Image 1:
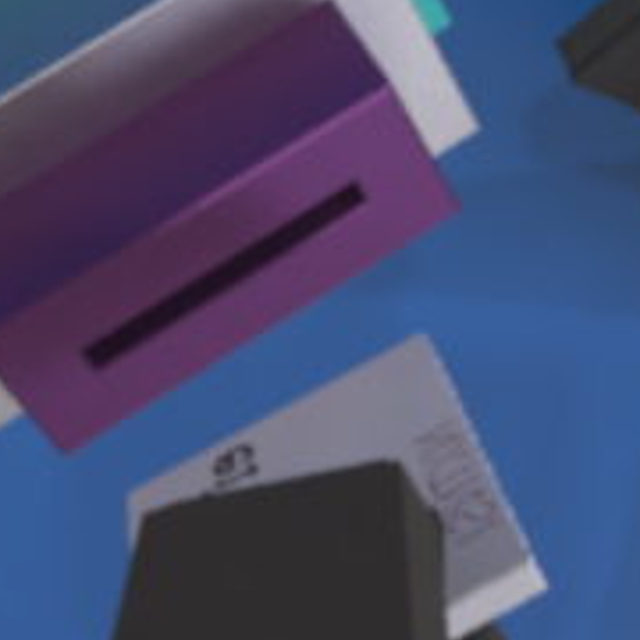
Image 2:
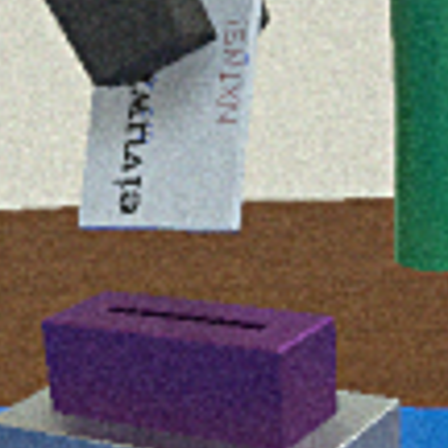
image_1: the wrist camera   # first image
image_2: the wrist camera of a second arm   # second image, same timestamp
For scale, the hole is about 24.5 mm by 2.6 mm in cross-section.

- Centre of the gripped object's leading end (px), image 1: [282, 423]
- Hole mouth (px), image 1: [225, 277]
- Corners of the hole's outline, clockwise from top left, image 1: [80, 353], [355, 182], [368, 203], [96, 372]
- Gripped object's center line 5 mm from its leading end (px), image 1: [290, 455]
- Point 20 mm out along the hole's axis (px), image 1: [313, 459]
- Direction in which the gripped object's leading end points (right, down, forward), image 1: [-0.14, -0.19, 0.97]
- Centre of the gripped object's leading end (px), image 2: [155, 229]
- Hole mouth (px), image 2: [184, 316]
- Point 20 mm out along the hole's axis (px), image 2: [173, 170]
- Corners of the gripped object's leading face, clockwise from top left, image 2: [77, 227], [229, 230], [238, 232], [87, 229]
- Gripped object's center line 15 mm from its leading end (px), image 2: [166, 117]
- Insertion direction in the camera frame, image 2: [0.07, 0.89, 0.46]
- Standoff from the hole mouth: 12.7 mm
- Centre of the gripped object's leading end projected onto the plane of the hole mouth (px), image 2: [162, 322]
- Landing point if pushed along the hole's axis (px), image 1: [229, 311]
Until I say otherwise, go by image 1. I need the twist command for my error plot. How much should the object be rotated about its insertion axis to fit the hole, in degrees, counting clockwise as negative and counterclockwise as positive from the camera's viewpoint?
2.1°
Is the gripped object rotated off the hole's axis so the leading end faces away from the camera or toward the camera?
Away
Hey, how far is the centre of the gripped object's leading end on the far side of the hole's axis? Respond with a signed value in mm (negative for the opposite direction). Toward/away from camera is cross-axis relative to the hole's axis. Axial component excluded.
+3.4
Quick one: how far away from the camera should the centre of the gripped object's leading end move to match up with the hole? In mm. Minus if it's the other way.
-3.4
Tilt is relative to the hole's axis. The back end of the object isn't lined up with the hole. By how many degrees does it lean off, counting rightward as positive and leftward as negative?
-5.0°
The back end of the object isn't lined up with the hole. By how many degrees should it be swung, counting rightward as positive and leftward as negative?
+5.0°
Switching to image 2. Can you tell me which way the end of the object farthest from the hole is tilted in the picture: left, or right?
Right
